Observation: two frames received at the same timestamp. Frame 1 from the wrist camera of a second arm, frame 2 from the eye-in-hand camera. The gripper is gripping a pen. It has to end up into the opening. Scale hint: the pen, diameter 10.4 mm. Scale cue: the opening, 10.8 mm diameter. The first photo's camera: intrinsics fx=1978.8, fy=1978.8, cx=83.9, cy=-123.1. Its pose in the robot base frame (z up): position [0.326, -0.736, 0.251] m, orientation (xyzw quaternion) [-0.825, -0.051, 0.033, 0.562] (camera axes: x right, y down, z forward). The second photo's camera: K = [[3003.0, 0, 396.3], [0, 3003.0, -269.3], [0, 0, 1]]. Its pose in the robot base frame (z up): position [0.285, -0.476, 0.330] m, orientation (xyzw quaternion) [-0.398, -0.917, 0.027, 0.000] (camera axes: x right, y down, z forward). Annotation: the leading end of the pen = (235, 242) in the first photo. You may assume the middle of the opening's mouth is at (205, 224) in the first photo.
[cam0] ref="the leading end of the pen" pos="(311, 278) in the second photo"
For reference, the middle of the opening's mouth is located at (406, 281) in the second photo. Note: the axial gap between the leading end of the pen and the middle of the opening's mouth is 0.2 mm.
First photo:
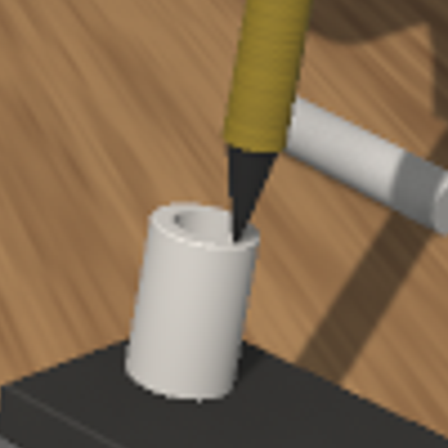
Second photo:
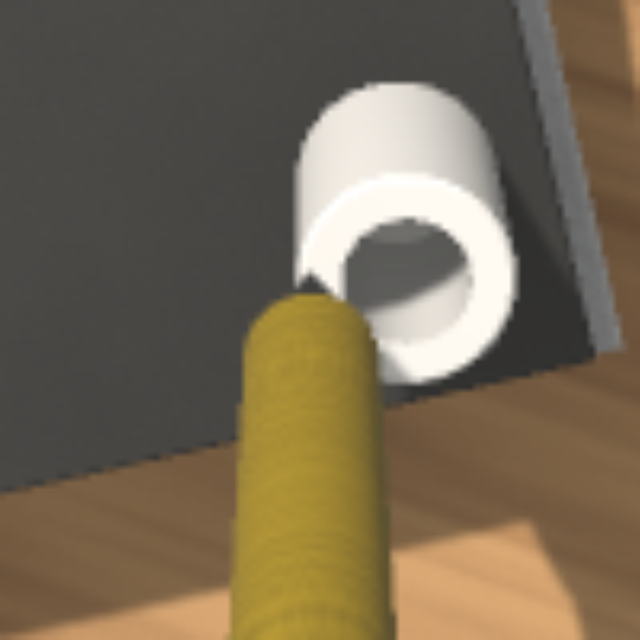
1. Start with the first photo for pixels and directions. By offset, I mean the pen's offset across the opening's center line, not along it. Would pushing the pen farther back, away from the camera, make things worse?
No

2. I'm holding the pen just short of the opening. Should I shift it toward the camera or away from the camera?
I should shift it away from the camera.

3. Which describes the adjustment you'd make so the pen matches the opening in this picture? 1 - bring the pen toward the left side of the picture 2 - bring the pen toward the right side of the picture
1
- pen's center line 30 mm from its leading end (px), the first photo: (268, 63)
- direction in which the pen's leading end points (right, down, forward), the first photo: [-0.15, 0.97, 0.20]
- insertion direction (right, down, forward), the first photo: [-0.15, 0.97, 0.19]
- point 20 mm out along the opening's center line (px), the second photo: (415, 375)
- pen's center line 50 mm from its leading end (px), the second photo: (312, 547)
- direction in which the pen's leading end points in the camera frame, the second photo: [-0.03, -0.17, 0.98]
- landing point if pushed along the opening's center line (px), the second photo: (311, 278)
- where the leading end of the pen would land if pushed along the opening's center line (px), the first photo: (235, 243)

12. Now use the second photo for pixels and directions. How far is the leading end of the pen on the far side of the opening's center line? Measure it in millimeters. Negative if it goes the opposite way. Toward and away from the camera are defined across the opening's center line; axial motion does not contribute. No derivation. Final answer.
-1
